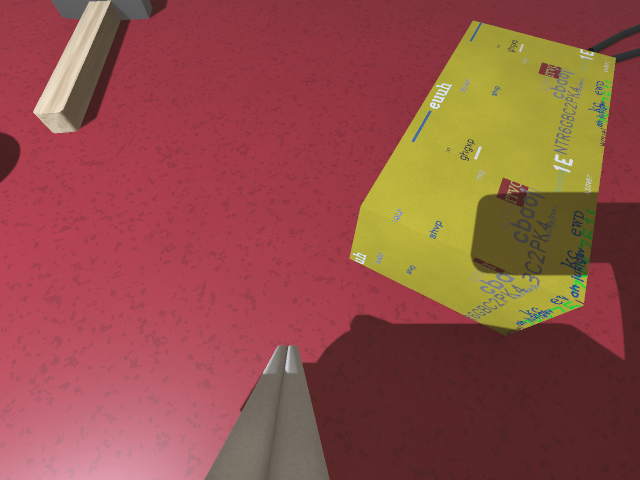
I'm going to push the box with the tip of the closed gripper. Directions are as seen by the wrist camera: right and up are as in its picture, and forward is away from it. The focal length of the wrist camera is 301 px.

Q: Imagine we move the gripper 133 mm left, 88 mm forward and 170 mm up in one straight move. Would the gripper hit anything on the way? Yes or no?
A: No

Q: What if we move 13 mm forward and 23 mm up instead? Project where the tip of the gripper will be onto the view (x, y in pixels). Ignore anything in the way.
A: [291, 279]

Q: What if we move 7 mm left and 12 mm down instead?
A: [268, 385]

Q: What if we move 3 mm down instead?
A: [288, 360]

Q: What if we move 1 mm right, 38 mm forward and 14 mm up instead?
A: [297, 290]

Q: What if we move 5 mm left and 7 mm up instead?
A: [274, 330]

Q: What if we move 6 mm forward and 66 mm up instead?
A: [289, 162]

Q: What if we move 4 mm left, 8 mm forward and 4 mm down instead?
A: [279, 353]

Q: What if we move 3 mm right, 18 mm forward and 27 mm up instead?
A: [300, 266]
